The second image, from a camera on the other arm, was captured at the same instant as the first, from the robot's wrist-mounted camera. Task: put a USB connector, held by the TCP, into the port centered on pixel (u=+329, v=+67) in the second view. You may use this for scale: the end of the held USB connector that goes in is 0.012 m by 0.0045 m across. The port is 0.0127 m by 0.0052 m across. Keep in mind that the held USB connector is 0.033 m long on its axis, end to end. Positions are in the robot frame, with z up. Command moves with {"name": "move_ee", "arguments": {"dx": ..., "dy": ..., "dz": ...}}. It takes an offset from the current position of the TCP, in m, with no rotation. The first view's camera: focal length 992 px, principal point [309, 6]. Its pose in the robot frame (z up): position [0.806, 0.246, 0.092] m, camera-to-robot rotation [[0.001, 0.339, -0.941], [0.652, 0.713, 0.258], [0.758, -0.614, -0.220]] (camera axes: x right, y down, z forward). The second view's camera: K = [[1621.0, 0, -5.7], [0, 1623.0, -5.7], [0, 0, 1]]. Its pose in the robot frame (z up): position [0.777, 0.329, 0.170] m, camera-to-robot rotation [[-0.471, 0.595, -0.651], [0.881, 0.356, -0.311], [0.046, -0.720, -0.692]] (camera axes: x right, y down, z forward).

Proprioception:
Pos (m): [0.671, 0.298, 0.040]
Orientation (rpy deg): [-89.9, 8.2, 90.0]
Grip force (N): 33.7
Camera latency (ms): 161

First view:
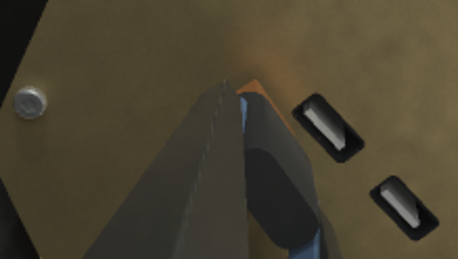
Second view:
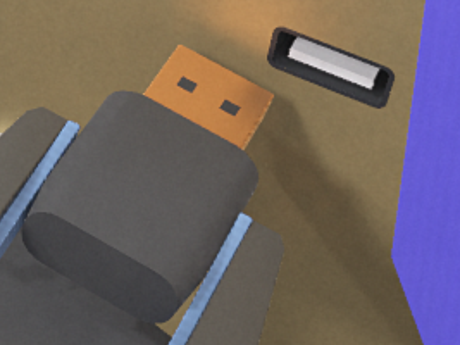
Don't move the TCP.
{"name": "move_ee", "arguments": {"dx": 0.000, "dy": 0.000, "dz": 0.000}}
